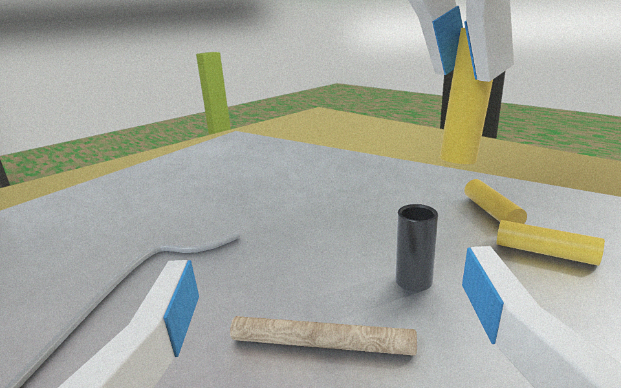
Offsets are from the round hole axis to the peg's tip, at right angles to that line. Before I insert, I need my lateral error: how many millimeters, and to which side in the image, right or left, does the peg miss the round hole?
16.5 mm, right

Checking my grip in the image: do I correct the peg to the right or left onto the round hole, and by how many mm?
Left, 16.5 mm

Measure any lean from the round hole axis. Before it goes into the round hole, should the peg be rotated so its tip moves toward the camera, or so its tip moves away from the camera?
It should be rotated so its tip moves away from the camera.

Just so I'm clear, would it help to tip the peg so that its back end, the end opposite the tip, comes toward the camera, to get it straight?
Yes

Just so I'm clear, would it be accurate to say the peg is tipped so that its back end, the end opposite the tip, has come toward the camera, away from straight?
No

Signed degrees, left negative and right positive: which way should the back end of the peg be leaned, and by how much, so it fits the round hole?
-5°

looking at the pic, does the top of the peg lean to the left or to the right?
right

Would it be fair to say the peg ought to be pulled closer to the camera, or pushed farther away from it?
pushed

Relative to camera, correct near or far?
Far
